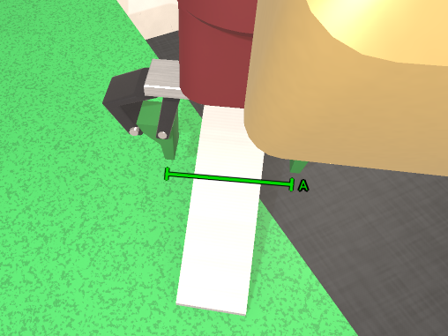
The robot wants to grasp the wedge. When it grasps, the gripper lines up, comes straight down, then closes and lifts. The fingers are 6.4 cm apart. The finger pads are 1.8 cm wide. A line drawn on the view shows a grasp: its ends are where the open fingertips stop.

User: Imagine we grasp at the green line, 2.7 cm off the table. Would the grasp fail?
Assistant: No
